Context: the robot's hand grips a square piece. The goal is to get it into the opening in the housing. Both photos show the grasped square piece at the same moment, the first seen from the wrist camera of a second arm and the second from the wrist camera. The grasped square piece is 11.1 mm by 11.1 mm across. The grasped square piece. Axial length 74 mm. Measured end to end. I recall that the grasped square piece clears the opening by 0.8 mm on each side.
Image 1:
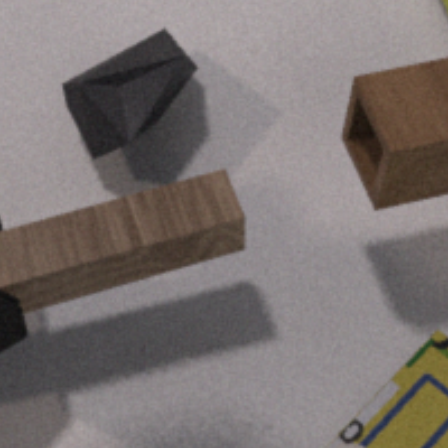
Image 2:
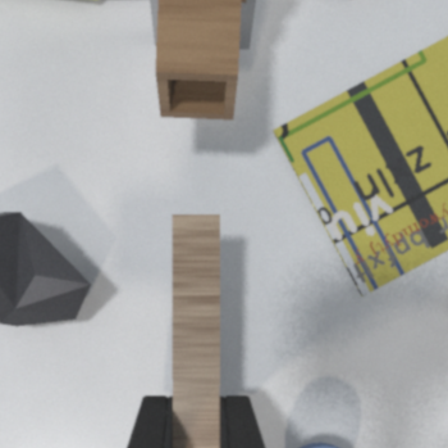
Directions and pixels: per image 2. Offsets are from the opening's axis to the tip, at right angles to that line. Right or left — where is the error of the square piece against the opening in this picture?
Right
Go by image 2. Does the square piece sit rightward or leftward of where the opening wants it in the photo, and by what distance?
Rightward, 1.0 mm
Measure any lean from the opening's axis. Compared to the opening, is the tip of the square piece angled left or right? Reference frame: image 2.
Left.
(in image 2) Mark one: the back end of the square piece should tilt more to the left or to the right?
left
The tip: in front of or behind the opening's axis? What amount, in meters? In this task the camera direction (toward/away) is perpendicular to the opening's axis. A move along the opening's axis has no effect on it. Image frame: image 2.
Behind, 0.0105 m
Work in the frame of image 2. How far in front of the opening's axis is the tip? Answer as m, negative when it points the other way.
-0.0105
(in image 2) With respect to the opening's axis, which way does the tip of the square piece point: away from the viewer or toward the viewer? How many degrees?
Toward, 3°
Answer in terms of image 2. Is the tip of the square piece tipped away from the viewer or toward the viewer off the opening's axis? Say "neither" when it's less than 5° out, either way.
neither
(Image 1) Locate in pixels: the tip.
[234, 209]
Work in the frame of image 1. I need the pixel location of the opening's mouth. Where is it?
[364, 144]
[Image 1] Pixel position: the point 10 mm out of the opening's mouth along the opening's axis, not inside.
[311, 155]
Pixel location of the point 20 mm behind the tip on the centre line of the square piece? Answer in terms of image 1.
[130, 239]
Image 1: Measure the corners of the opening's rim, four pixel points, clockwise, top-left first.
[357, 95], [383, 149], [372, 192], [347, 139]
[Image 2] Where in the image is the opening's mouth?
[196, 97]
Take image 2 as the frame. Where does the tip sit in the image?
[196, 221]
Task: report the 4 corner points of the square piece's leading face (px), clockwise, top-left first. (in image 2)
[172, 214], [220, 214], [218, 228], [173, 228]
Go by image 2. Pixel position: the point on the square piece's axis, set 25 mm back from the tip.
[196, 326]
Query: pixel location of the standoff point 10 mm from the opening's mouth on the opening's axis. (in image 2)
[195, 142]
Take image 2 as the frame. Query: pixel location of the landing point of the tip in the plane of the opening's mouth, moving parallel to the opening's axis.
[200, 122]
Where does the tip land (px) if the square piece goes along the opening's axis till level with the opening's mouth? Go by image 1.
[357, 182]
